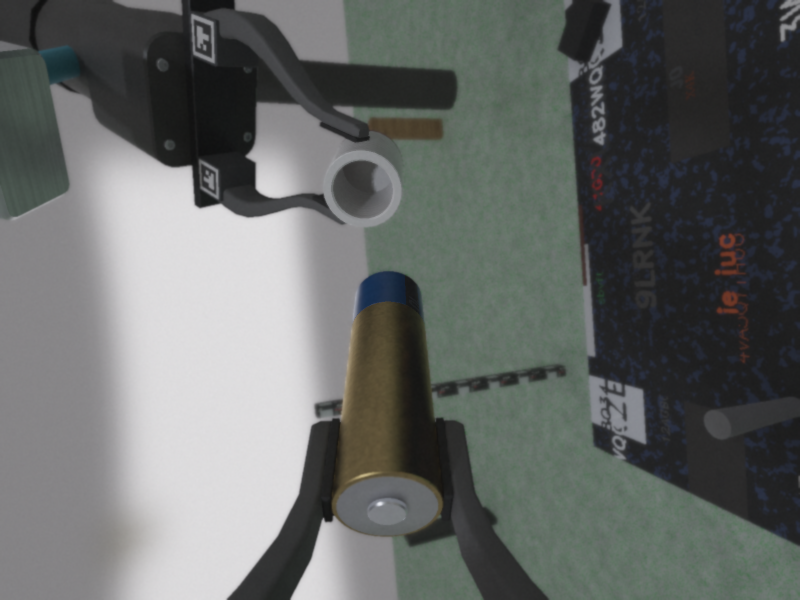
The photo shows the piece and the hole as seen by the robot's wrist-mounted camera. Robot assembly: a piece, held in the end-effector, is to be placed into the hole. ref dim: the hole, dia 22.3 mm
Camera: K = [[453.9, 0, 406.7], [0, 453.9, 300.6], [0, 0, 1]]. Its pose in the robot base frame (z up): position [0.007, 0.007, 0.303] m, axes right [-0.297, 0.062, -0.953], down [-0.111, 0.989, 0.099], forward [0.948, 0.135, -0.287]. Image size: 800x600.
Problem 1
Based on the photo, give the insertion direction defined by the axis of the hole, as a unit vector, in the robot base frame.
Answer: [0.86, -0.42, -0.30]

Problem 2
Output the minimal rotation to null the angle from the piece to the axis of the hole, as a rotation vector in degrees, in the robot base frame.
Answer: [1, 2, 1]

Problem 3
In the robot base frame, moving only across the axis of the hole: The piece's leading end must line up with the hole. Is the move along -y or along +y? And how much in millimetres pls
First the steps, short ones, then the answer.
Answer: Move right ≈ -13.7 mm, along [-0.22, 0.21, -0.95]
Move farther from the camera ≈ -17.7 mm, along [0.46, 0.88, 0.08]
y: -13.7 × 0.21 + -17.7 × 0.88 = -18.5 mm
=> 18.5 mm -y

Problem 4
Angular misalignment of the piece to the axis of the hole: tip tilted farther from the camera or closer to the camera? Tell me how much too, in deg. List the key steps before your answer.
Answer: If it were straight, the piece would be seen about 33° from end-on
It's seen about 34° from end-on
Its back end leans 34 - 33 = 1° farther from the camera, so its tip points closer to the camera
=> 1° closer

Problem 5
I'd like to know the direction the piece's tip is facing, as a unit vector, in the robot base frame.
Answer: [0.86, -0.44, -0.26]

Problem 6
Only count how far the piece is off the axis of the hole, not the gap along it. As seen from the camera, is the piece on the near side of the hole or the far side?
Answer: far

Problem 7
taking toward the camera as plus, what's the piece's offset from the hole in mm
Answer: -17.7 mm

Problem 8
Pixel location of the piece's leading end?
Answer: [388, 299]

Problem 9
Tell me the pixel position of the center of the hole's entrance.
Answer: [362, 191]

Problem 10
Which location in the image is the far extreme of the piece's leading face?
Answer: [384, 325]

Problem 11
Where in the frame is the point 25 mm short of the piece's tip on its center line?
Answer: [388, 350]

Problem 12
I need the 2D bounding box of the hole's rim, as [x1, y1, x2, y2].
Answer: [332, 160, 392, 219]

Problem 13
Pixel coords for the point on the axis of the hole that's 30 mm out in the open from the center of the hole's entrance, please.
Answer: [355, 223]

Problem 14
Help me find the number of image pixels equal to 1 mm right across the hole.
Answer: 2.7

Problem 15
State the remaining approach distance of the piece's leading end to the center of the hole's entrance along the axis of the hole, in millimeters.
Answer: 43.3 mm

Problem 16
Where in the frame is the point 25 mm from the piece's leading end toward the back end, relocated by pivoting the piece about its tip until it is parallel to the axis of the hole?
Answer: [385, 349]

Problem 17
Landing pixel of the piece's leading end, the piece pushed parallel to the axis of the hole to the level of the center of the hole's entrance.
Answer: [392, 239]

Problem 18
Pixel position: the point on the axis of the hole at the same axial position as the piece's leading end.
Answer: [350, 241]

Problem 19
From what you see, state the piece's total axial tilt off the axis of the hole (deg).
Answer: 2
